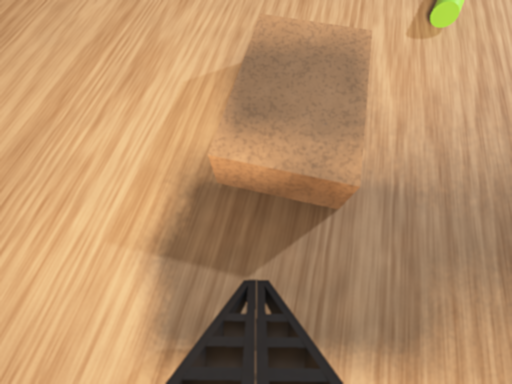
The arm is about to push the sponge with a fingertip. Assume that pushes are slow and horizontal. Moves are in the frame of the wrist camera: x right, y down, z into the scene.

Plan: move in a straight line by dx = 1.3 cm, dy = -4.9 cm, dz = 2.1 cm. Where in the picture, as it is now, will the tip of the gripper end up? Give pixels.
(284, 161)

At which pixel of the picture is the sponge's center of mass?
(296, 104)

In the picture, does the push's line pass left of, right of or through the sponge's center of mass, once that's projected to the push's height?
Through it

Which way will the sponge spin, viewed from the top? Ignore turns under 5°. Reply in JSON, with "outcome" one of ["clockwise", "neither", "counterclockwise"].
{"outcome": "neither"}

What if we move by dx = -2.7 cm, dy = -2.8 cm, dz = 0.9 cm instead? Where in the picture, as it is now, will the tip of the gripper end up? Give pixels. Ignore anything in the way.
(190, 207)

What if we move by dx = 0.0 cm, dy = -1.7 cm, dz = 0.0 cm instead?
(256, 241)

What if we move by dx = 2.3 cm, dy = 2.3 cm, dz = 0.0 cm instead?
(318, 349)

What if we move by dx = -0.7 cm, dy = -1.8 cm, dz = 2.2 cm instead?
(240, 228)

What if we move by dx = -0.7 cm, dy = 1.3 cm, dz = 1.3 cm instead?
(239, 306)

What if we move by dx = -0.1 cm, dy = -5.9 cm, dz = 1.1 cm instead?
(253, 132)
